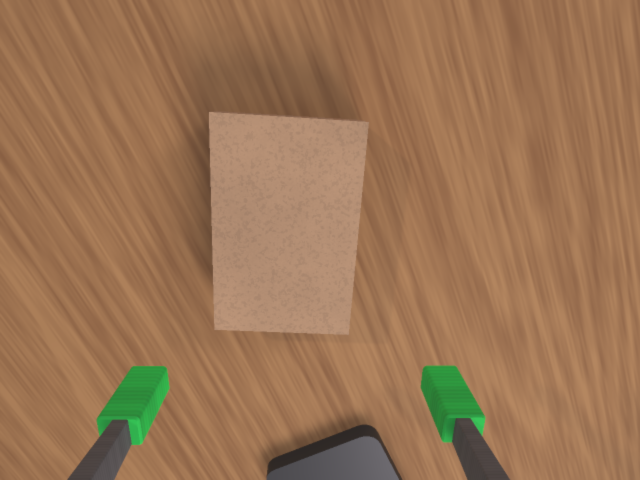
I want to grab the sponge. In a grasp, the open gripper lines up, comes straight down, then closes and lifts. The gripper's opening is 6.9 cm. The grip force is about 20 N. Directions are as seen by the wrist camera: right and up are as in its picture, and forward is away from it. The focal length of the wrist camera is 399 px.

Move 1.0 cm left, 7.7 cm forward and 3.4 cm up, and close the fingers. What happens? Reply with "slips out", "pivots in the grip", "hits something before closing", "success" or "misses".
success

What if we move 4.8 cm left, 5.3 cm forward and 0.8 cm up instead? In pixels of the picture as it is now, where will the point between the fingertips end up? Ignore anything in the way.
[185, 313]

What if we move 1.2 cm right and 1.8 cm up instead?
[338, 312]

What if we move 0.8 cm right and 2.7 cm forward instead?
[323, 349]
